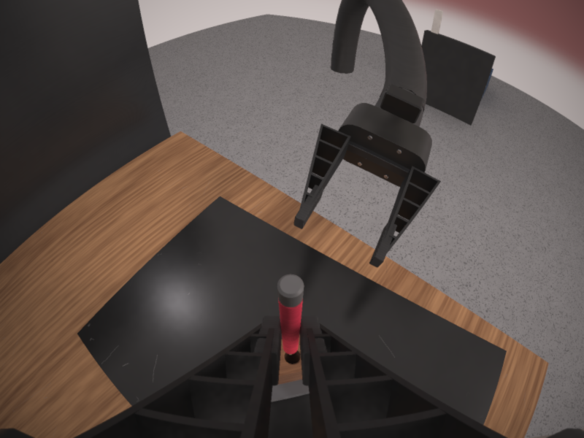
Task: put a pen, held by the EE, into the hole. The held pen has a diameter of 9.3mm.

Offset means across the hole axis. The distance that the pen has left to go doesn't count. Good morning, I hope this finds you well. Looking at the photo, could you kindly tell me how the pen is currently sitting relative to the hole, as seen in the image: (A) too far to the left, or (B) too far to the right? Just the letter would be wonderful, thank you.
A
